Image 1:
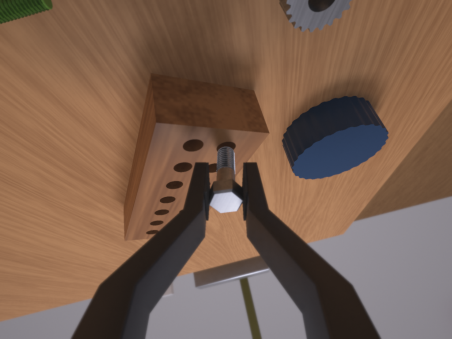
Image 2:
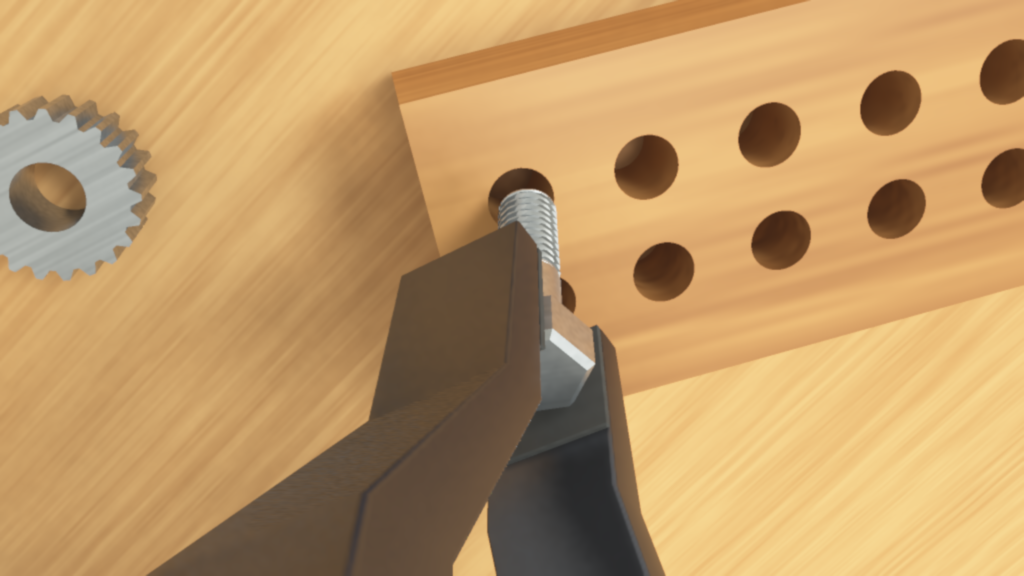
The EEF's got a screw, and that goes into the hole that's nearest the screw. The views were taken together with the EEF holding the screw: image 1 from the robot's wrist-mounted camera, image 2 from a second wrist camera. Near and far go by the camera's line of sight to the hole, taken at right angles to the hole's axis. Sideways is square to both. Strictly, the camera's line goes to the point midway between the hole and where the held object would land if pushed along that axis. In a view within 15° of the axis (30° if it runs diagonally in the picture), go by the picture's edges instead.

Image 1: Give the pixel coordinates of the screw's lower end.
[225, 152]
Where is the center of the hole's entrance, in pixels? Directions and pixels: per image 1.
[226, 147]
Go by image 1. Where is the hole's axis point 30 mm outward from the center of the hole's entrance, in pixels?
[241, 206]
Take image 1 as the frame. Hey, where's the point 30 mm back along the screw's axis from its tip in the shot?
[225, 202]
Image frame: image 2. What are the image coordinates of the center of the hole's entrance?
[521, 200]
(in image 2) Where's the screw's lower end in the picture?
[527, 211]
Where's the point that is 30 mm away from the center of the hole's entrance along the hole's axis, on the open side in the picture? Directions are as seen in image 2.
[567, 279]
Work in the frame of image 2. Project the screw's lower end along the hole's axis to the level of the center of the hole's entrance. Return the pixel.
[523, 205]
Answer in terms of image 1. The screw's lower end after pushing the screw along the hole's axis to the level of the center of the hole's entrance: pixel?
[224, 147]
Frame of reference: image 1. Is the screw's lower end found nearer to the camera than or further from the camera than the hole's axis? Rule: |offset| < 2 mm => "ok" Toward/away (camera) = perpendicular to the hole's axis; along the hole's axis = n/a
ok
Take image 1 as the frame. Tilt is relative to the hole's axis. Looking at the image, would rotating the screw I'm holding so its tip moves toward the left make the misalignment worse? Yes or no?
No
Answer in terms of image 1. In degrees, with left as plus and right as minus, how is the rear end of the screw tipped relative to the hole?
+9°
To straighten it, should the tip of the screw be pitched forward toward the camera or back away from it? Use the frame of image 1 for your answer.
The tip should be pitched forward toward the camera.
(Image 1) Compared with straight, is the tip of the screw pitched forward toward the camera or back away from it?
The tip is pitched back away from the camera.
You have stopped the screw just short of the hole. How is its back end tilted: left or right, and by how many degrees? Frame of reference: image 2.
Left, 17°
